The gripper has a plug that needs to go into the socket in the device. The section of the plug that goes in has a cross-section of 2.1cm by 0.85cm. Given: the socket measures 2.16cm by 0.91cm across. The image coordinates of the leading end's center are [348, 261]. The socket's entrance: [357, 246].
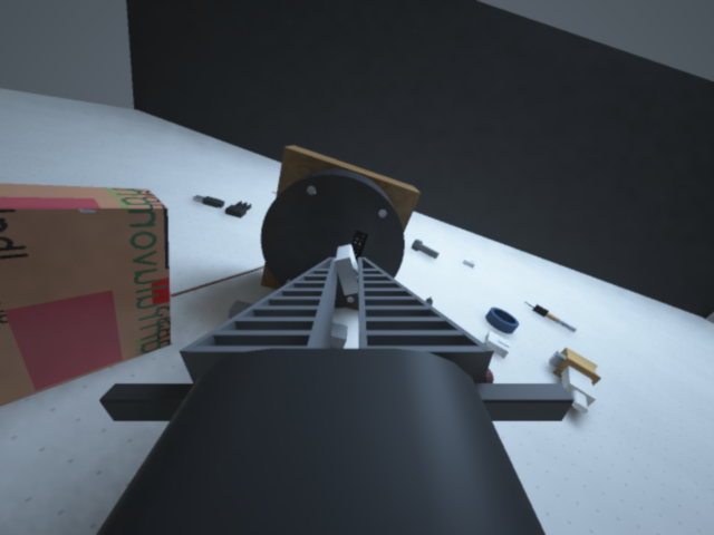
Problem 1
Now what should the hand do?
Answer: Turn the plug 31 degrees clockwise, as seen from its tail end. Shift the plug 5.4 mm right and 0.7 mm toward the camera. Then slide it straight in.

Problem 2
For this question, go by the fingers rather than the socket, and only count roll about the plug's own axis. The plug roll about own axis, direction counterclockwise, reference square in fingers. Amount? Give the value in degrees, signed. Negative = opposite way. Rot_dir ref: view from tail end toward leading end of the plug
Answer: +14

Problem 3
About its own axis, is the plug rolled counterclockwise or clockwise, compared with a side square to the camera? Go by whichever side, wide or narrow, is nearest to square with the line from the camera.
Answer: counterclockwise

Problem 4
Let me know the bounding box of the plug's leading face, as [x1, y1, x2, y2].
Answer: [337, 244, 359, 276]

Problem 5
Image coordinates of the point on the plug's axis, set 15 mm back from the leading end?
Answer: [347, 272]

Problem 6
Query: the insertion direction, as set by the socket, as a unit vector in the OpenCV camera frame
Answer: [0.00, -0.46, 0.89]

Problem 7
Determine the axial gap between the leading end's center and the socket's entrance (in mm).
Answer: 22.6 mm

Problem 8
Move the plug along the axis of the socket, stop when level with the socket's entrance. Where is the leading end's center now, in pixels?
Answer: [349, 246]
